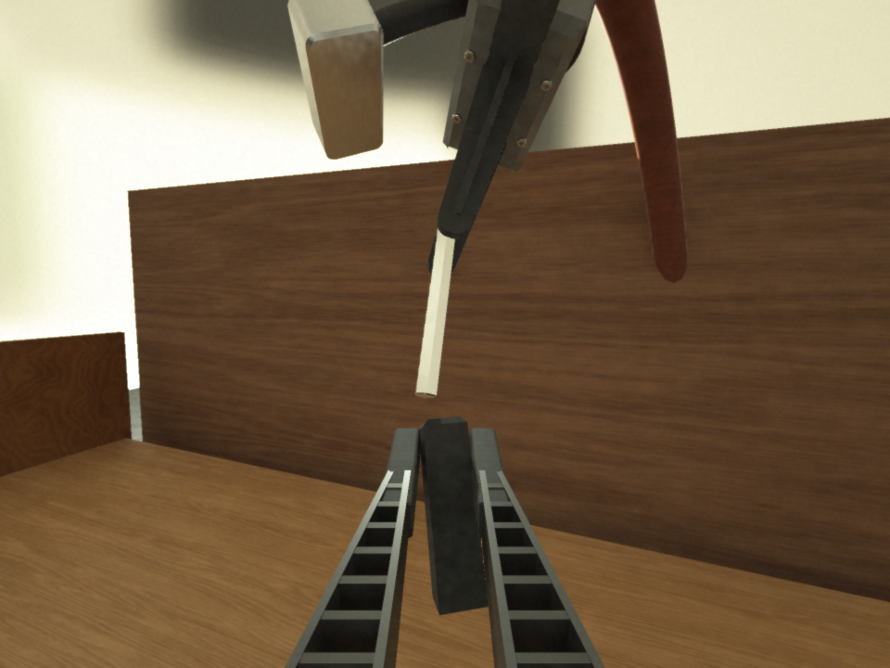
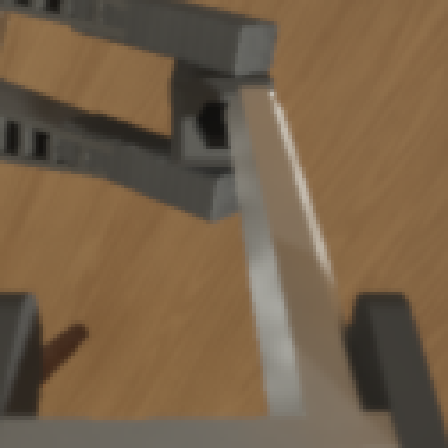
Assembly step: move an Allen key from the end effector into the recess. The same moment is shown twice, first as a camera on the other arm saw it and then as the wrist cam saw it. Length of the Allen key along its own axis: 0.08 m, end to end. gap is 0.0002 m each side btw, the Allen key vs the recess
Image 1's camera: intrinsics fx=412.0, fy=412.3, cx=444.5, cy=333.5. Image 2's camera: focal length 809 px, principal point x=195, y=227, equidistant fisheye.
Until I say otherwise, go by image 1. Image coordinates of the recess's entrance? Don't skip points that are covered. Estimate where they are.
x=440, y=419
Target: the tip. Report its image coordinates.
x=425, y=396
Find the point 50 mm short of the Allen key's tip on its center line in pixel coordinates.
x=440, y=279
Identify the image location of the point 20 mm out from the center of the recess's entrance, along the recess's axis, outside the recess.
x=435, y=366
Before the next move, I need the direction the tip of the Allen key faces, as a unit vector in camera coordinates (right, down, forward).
[-0.11, 0.94, -0.33]
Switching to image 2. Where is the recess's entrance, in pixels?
x=220, y=125
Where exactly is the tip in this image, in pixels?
x=253, y=109
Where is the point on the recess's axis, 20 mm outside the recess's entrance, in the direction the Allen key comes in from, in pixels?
x=224, y=149
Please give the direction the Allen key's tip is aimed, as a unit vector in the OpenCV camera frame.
[-0.02, -0.50, 0.86]
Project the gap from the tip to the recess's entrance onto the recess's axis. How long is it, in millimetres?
9.6 mm
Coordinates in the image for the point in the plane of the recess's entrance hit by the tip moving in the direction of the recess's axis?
x=249, y=99
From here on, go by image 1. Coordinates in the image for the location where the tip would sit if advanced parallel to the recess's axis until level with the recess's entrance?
x=427, y=421
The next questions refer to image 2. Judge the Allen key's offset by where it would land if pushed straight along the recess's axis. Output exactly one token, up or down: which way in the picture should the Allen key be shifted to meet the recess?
down
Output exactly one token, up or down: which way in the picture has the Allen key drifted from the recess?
up
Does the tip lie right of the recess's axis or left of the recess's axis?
Right
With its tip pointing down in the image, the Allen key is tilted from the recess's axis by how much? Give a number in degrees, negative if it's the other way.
-12.5
